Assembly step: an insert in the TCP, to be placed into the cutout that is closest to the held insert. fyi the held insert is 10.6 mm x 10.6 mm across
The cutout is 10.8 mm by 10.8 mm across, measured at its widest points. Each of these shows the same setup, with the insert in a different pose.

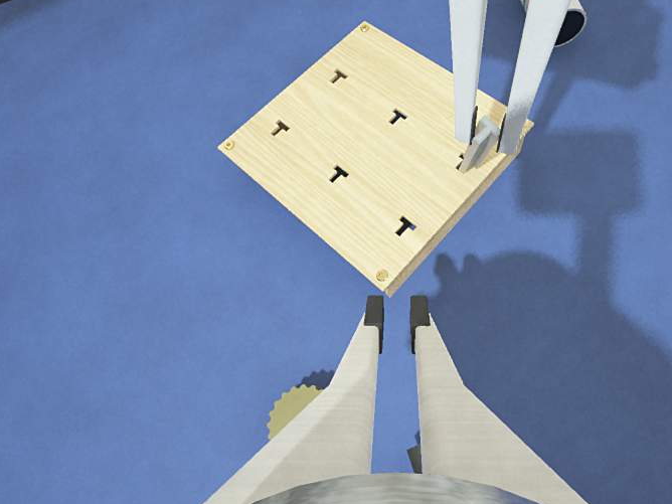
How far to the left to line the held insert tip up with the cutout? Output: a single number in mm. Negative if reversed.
2.2

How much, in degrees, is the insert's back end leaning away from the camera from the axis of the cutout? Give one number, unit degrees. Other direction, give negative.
-20

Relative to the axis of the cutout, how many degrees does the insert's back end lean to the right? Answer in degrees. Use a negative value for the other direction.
5

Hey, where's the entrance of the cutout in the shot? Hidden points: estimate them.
[463, 163]

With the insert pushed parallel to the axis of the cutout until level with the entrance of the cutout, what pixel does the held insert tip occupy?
[467, 166]

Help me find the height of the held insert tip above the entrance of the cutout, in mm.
1.5

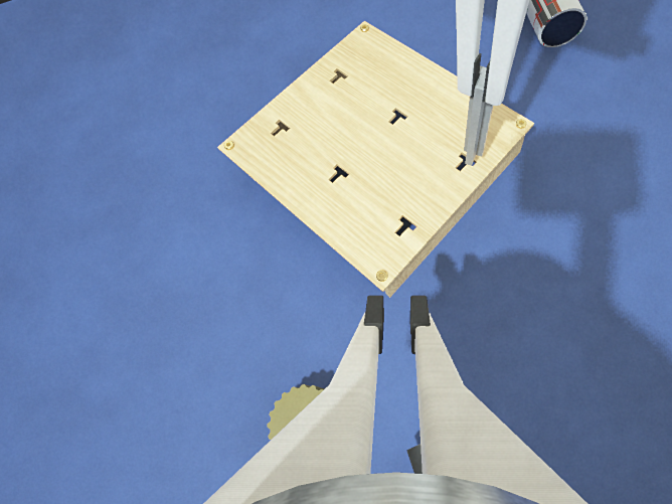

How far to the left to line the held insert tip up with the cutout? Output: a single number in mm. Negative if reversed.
4.1

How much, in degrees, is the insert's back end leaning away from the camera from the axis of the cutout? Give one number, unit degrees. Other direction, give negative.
-6

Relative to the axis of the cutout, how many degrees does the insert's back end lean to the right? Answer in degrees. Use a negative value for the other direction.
1

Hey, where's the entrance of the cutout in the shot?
[463, 163]

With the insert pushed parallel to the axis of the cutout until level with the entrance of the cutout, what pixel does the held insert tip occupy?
[470, 165]

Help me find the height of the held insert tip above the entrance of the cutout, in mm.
8.8

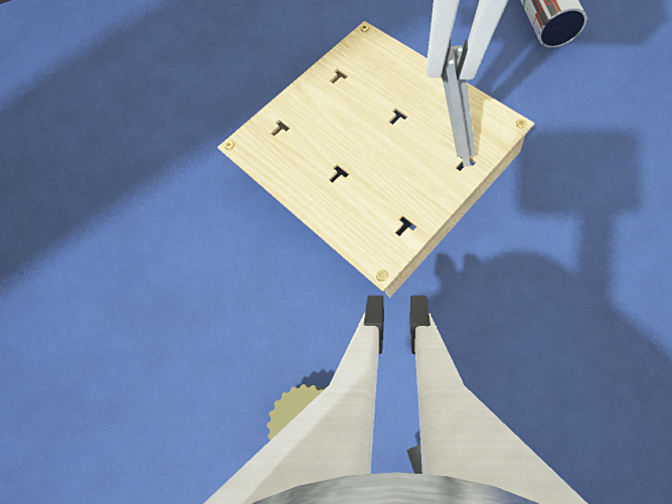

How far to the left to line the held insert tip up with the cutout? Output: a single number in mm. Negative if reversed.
1.6

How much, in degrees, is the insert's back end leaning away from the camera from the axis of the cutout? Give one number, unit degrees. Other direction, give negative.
6

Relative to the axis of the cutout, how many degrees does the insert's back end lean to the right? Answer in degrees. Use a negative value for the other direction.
-9

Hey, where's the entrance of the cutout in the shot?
[463, 163]

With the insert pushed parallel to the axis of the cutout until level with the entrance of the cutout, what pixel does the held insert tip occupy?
[466, 165]

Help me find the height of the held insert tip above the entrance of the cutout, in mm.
5.9

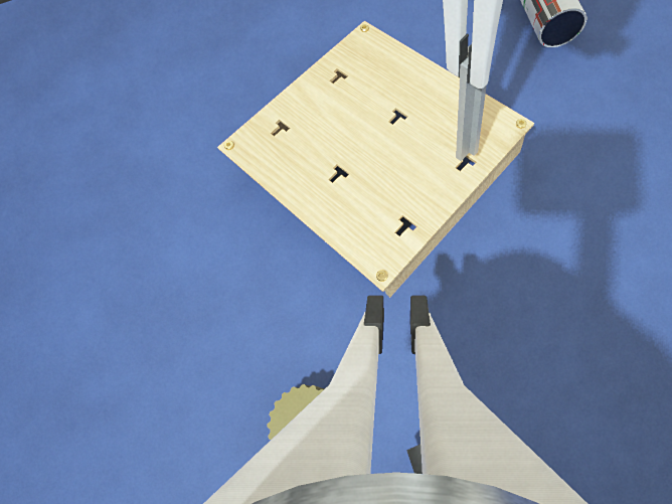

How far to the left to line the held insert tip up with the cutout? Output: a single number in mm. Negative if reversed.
0.0

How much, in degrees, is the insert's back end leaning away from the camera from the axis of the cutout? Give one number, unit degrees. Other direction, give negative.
0

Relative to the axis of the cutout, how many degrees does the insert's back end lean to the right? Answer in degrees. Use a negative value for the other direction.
0

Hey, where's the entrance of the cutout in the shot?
[463, 163]

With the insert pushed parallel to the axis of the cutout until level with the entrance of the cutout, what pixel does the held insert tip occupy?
[463, 163]

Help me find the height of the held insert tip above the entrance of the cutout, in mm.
10.1

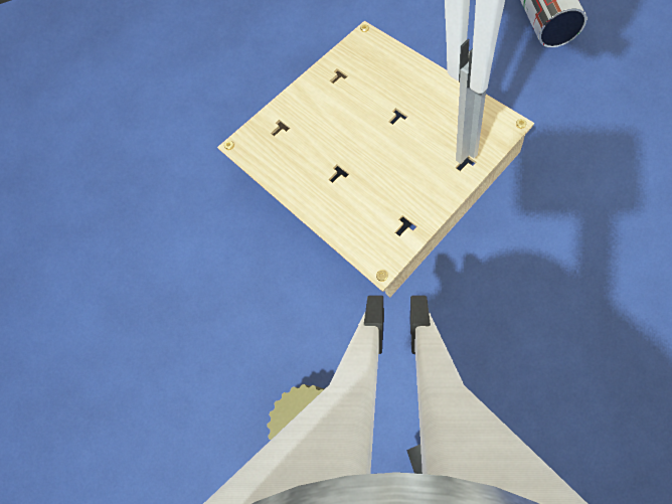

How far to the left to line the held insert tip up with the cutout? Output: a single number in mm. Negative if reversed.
0.0

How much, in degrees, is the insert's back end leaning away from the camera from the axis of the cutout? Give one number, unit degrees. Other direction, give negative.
0

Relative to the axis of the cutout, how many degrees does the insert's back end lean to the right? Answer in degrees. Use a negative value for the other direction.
0

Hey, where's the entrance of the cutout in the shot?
[463, 163]

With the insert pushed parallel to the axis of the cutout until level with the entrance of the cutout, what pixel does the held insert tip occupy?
[463, 163]

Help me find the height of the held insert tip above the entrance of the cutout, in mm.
7.2

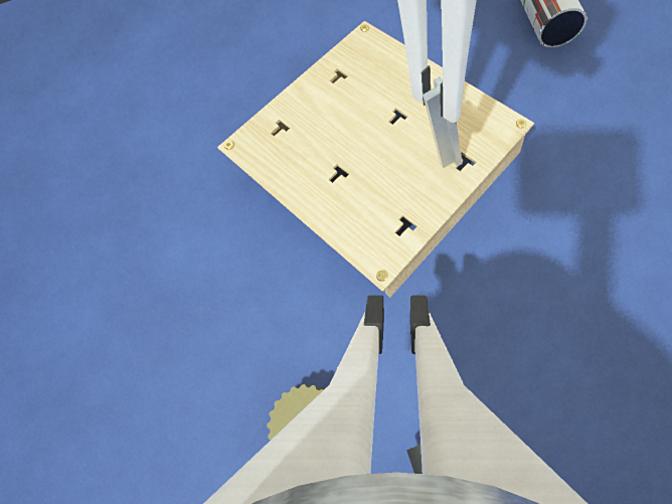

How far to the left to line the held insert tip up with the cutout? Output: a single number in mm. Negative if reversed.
-8.0

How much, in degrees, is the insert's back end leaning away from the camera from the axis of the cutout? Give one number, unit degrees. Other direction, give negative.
-7

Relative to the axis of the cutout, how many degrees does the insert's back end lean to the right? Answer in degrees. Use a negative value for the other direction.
-5

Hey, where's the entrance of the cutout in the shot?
[463, 163]

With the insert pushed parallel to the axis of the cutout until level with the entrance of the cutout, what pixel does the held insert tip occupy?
[449, 162]

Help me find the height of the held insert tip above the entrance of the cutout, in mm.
0.9

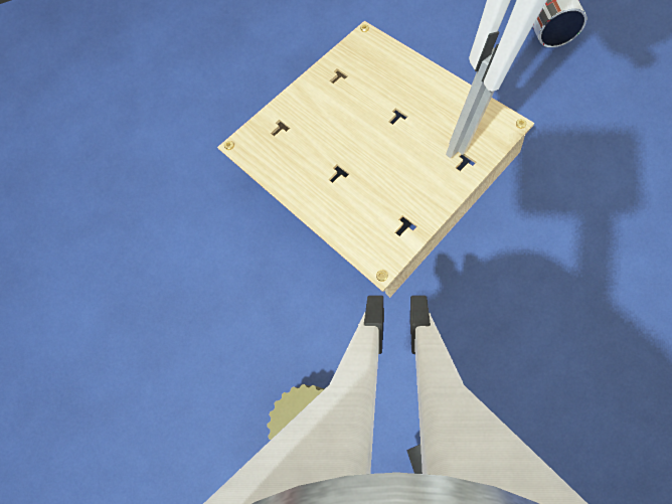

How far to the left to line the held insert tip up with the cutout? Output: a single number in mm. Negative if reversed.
-6.2

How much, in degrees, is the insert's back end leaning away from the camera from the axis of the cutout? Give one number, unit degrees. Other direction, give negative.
3

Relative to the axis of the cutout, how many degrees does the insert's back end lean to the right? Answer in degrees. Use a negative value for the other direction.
12

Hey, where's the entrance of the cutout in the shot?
[463, 163]

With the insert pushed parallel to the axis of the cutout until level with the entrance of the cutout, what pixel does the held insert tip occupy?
[453, 155]

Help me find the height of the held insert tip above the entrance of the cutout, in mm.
3.9

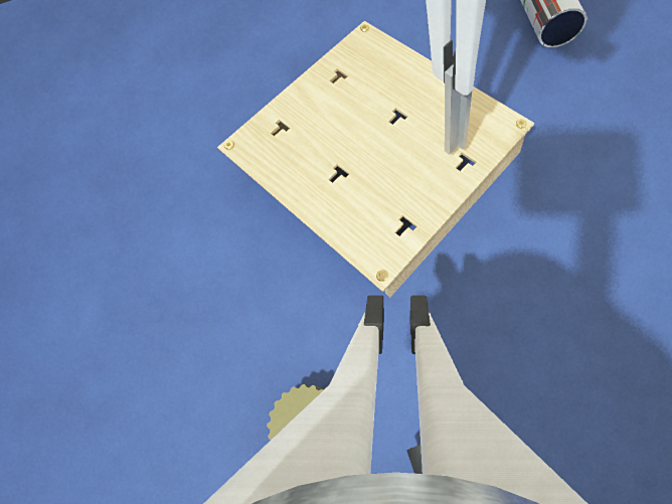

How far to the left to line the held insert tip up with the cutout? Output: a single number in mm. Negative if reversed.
-6.4

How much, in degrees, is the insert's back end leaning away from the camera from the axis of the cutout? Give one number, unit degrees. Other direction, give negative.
-6

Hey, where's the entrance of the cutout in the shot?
[463, 163]

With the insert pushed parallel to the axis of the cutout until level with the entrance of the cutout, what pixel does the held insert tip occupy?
[452, 155]

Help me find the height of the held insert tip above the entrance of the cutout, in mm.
9.0
